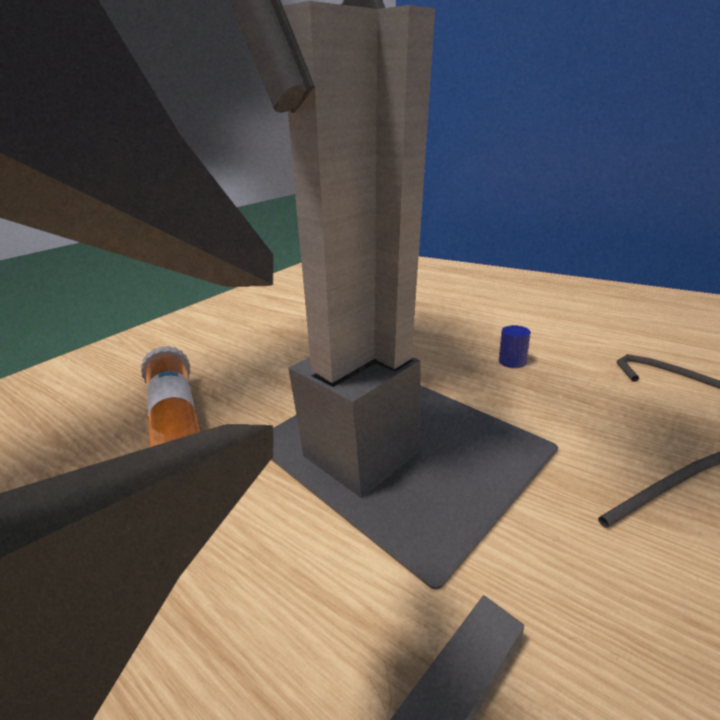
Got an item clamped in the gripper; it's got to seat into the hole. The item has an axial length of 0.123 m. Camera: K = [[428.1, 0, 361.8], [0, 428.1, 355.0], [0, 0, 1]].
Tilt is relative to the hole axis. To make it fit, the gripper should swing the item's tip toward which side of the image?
Right

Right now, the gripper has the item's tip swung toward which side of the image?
Left

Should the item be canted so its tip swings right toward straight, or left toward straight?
Right

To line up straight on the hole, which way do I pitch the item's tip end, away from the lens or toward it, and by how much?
Toward the lens, 4.9°

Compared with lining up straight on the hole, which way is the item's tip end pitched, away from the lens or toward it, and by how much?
Away from the lens, 4.9°
